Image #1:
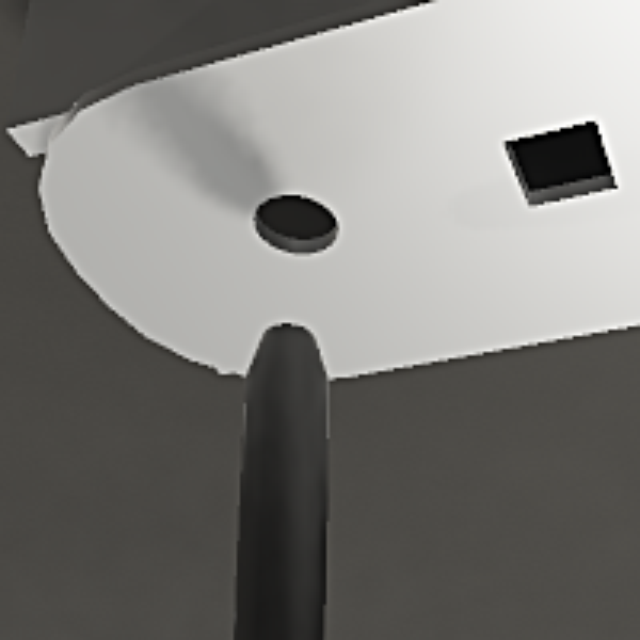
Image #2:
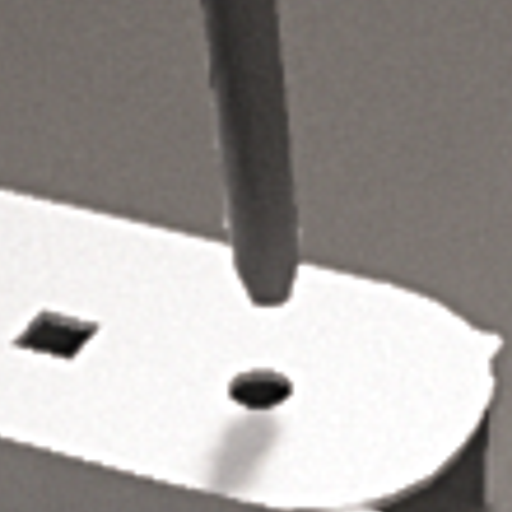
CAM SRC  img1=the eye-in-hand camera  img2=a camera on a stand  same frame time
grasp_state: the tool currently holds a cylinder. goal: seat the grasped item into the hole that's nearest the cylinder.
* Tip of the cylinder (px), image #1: [289, 341]
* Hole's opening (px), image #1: [296, 225]
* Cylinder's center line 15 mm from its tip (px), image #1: [283, 497]
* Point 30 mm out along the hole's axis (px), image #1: [266, 543]
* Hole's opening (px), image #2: [260, 388]
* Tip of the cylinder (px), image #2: [270, 296]
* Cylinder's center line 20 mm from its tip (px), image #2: [251, 120]
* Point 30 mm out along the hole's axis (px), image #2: [252, 131]
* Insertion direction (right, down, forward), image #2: [0.01, 0.74, 0.68]
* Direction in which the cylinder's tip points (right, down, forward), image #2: [0.08, 0.74, 0.66]
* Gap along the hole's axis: 10.3 mm
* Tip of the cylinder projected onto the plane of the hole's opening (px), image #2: [272, 380]
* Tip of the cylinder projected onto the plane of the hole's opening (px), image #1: [298, 239]

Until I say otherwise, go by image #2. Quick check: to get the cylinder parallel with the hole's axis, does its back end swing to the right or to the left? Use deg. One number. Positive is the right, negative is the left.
4

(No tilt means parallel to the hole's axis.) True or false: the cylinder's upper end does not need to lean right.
false

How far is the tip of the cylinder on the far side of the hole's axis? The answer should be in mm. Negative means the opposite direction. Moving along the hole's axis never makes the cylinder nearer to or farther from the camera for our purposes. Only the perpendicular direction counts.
1.2

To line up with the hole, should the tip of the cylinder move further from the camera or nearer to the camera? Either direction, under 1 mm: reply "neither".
Nearer

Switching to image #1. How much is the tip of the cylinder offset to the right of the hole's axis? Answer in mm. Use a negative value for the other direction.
0.3
